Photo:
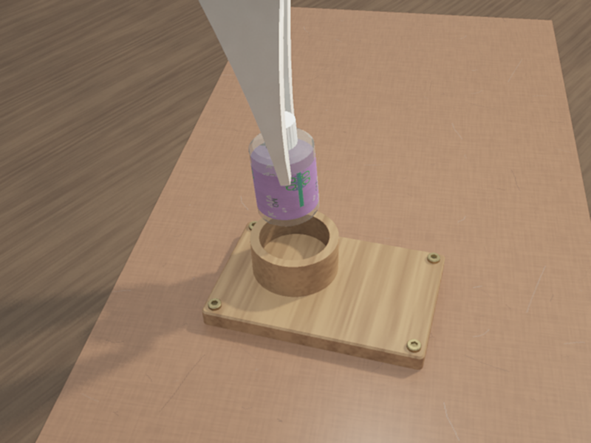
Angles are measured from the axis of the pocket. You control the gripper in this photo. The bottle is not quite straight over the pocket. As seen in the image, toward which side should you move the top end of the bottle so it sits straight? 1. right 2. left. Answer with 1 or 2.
1

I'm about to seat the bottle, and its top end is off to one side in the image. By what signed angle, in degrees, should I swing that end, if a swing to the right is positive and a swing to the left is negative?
3°

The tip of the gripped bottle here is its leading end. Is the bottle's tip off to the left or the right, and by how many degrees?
The right, 3°

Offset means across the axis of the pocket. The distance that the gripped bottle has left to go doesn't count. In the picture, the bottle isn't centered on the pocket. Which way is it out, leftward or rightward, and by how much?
Leftward, 2.2 mm

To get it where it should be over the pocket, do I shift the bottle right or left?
right

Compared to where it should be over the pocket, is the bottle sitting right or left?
left

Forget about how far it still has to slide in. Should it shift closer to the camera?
Yes
